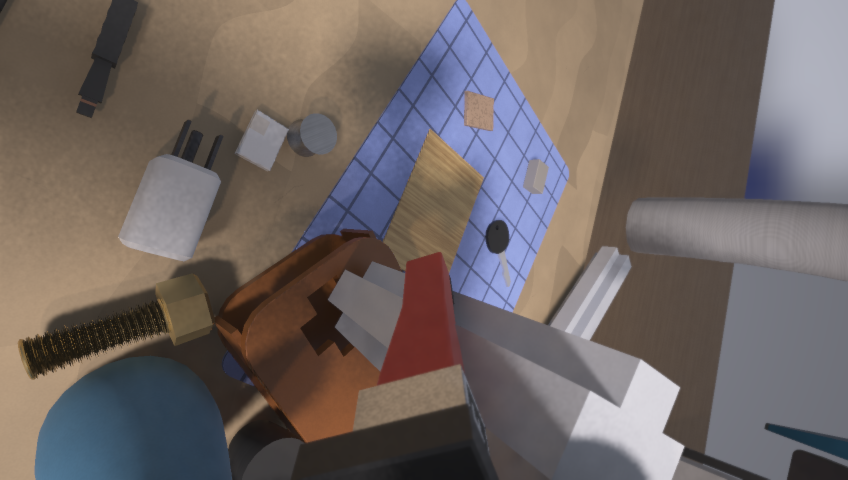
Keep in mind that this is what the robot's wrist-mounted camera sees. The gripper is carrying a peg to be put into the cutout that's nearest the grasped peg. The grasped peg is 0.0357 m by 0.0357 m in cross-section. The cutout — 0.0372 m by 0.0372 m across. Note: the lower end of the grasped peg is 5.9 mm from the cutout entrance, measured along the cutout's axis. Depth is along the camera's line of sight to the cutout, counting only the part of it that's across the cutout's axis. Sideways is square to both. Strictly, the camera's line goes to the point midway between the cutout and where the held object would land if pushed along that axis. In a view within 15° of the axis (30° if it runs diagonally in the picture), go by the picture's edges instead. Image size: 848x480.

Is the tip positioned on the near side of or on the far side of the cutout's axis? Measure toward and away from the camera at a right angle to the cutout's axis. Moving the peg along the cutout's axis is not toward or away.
far side
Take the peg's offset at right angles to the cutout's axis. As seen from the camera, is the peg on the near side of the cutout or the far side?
far
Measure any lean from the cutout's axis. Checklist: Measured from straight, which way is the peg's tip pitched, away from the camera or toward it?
The tip is pitched 12° away from the camera.
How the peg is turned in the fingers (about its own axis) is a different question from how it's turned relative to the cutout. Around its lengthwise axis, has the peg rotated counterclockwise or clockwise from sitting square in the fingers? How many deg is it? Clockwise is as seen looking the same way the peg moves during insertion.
30° counterclockwise
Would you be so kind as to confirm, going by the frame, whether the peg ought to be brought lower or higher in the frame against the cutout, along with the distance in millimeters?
Lower, 11 mm
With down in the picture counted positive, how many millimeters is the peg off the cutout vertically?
-11 mm
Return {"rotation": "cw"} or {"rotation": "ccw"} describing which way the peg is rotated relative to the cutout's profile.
{"rotation": "ccw"}
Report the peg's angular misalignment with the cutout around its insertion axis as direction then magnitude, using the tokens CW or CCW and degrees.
CCW 29
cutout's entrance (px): (340, 316)
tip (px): (367, 300)
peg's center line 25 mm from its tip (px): (387, 313)
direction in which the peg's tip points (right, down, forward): [-0.47, -0.09, 0.88]
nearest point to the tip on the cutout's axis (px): (346, 319)
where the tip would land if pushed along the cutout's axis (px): (360, 298)
